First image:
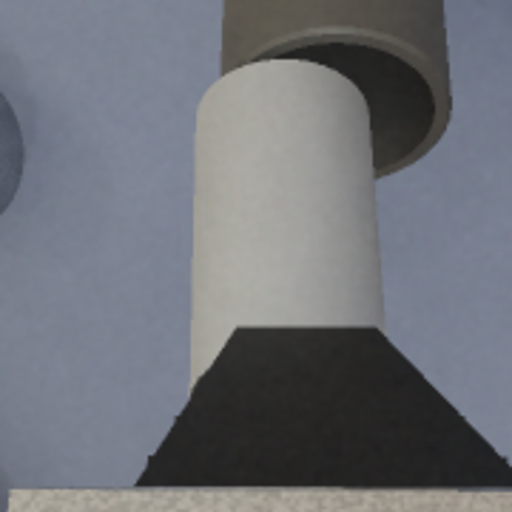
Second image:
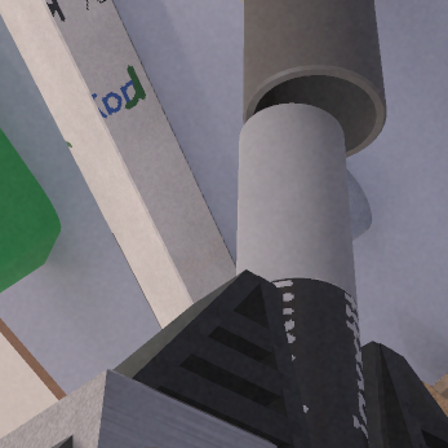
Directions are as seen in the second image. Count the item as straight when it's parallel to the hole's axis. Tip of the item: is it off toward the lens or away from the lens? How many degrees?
Away from the lens, 2°
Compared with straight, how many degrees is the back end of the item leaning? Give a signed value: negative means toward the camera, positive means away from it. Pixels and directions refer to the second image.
-2°
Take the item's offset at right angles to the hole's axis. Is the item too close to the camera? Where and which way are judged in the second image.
No.
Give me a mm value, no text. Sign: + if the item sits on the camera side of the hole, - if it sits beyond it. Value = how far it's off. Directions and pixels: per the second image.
-2.9
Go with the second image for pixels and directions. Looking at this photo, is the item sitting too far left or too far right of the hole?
It's sitting too far left.
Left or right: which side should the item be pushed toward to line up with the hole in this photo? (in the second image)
right
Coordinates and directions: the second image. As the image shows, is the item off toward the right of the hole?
No
